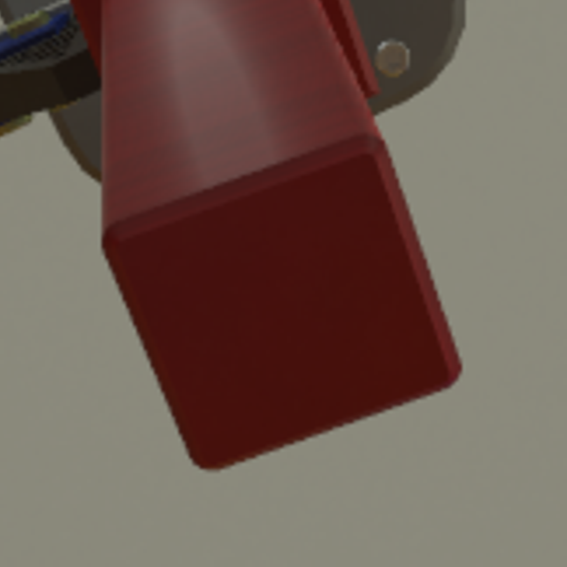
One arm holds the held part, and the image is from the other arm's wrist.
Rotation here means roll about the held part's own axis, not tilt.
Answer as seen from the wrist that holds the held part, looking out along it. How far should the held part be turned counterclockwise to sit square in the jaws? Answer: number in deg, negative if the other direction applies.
-5

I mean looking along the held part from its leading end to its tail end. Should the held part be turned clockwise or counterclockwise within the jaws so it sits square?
counterclockwise

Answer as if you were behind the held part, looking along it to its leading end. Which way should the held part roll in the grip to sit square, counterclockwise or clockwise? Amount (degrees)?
5 degrees clockwise
